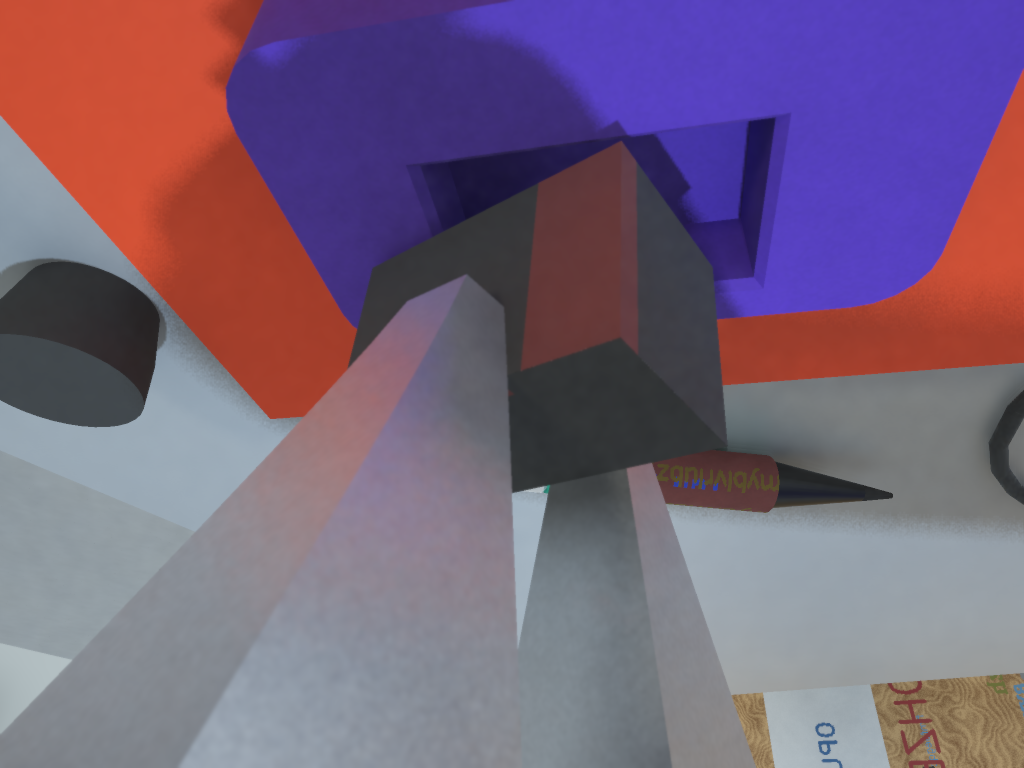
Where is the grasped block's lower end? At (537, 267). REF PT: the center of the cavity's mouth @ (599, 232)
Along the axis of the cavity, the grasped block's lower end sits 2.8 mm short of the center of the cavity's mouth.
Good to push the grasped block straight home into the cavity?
Not yet. Tilt the grasped block's rear end 3.3° right and 2.4° to the near side, pivoting on its leading end. Twist it 26.3° clockwise, as seen from its rear end. Move the grasped block 9.0 mm right and 3.7 mm to the near side. Then slide it straight in.
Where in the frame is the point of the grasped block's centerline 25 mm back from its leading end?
(523, 417)
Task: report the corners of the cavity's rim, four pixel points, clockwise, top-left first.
(418, 172), (777, 124), (755, 283), (469, 311)
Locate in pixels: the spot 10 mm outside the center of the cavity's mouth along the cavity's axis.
(602, 284)
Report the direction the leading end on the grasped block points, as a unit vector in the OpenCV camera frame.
[0.09, -0.85, 0.52]
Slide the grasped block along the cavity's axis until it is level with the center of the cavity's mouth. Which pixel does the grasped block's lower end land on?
(537, 253)
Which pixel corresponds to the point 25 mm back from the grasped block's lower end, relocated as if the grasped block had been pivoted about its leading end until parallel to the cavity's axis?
(534, 413)
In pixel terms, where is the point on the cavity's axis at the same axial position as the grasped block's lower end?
(600, 246)
